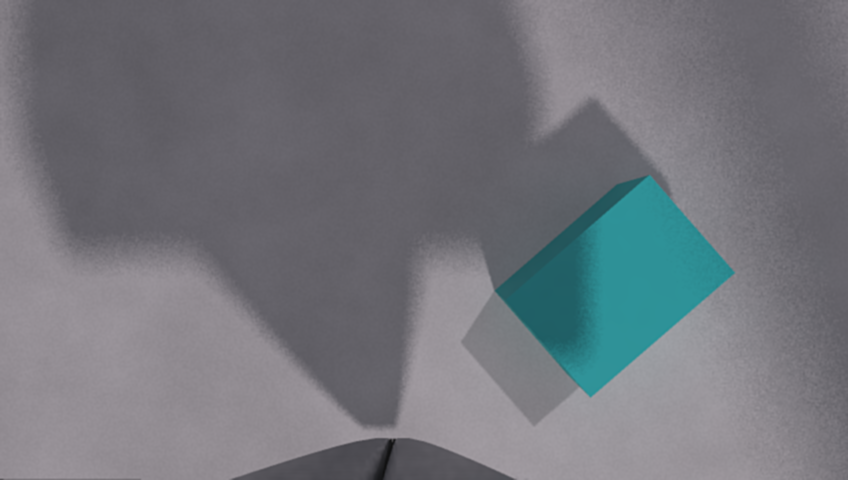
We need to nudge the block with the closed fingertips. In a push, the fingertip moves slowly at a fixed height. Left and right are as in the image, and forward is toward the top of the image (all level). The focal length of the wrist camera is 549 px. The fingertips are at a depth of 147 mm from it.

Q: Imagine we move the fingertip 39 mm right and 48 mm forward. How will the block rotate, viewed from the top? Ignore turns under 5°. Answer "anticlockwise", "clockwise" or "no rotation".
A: clockwise

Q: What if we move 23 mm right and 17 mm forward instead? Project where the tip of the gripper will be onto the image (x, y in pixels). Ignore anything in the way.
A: (478, 407)
